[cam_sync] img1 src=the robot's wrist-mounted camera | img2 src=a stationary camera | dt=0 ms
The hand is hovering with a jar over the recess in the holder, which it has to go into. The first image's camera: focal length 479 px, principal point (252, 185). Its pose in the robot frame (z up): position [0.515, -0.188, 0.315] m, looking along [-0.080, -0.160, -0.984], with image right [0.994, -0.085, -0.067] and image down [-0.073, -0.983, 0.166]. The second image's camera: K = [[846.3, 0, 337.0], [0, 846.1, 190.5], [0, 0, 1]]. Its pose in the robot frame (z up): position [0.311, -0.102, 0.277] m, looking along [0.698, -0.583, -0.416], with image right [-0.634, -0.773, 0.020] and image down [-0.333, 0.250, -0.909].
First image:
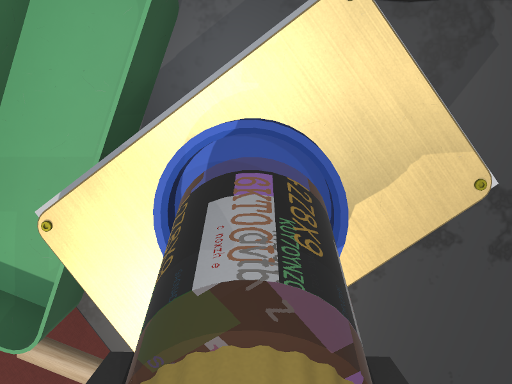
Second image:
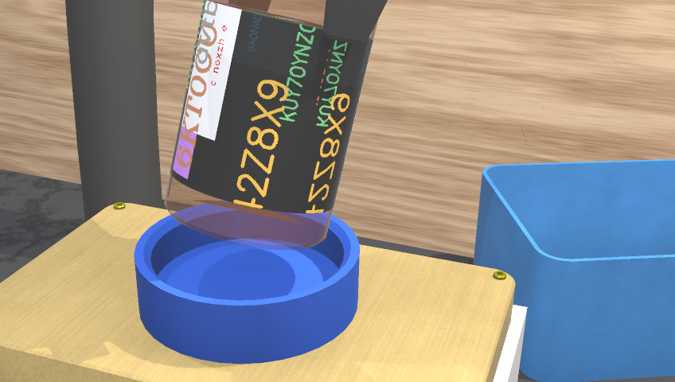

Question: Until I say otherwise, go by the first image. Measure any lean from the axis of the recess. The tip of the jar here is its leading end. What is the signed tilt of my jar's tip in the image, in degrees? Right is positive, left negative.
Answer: -3.2°
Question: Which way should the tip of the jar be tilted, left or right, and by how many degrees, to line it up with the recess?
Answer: Right, 3.2 degrees
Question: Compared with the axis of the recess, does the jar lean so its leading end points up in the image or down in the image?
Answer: Up
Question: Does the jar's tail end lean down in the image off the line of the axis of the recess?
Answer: Yes
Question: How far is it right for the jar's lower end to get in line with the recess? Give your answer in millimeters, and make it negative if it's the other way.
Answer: -1
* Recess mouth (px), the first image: (249, 218)
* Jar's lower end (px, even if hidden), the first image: (252, 223)
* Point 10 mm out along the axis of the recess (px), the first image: (247, 225)
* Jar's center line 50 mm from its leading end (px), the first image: (250, 333)
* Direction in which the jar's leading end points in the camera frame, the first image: [0.01, -0.45, 0.89]
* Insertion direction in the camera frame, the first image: [0.07, -0.17, 0.98]
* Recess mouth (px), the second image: (248, 245)
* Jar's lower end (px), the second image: (245, 223)
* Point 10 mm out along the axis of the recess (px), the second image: (247, 215)
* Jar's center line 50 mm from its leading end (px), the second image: (281, 58)
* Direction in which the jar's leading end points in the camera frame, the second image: [-0.23, 0.95, 0.20]
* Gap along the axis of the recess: 7 mm
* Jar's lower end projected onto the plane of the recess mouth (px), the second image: (245, 243)
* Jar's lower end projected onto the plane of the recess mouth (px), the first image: (253, 218)
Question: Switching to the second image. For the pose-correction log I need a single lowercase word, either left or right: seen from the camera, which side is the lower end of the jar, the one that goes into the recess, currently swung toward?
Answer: left
